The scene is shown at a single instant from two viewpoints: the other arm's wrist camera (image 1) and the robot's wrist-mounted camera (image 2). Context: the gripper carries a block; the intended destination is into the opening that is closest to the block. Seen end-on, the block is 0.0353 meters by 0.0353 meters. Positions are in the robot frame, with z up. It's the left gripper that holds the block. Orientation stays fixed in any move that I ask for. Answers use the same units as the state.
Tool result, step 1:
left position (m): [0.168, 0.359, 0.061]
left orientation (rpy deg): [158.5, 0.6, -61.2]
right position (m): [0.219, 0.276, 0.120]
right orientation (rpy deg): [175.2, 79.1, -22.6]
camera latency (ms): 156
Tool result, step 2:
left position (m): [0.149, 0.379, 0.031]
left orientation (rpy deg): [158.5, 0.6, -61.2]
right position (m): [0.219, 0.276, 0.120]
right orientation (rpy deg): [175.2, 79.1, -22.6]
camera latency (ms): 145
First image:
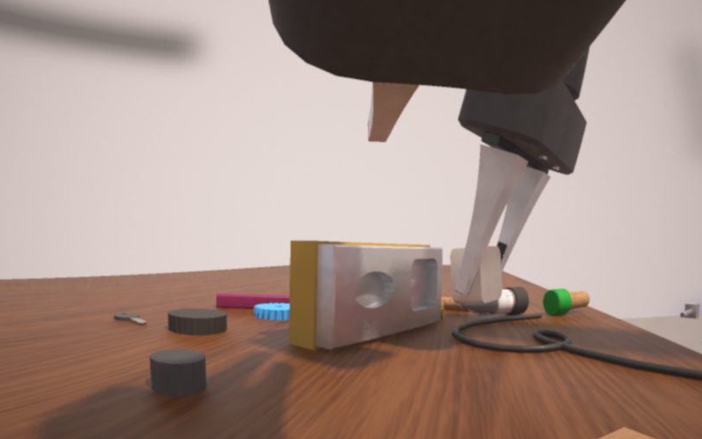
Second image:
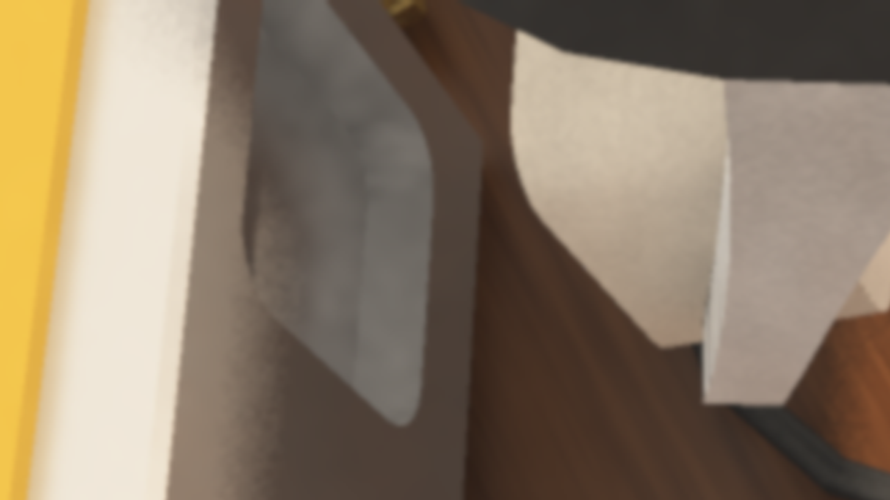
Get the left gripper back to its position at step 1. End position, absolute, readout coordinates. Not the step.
[0.168, 0.359, 0.061]
